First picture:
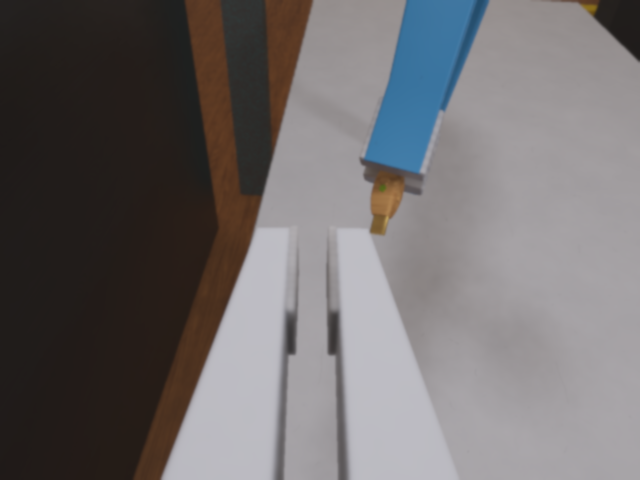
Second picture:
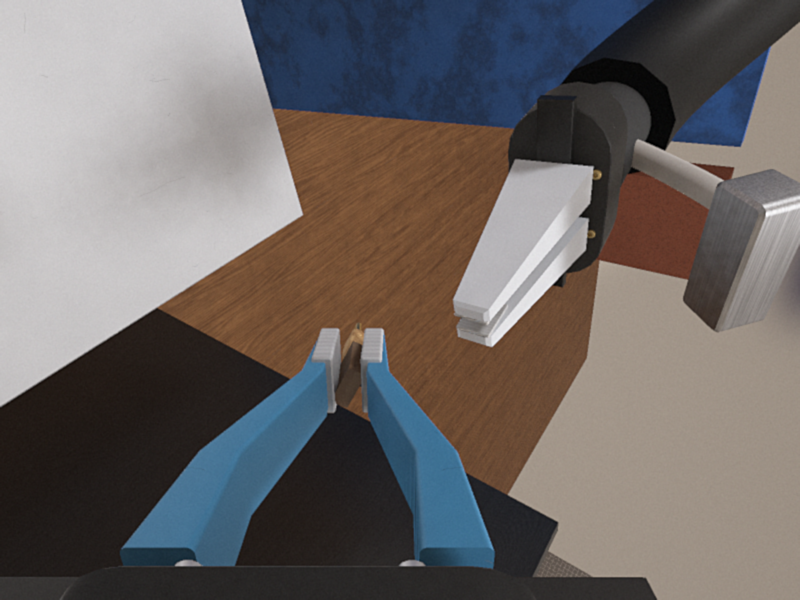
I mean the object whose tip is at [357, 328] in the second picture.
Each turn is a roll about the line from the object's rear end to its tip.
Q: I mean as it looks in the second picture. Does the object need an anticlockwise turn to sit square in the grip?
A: yes

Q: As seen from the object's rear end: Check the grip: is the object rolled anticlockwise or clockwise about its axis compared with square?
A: clockwise

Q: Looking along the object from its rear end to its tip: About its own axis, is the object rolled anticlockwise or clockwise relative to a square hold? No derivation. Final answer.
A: clockwise
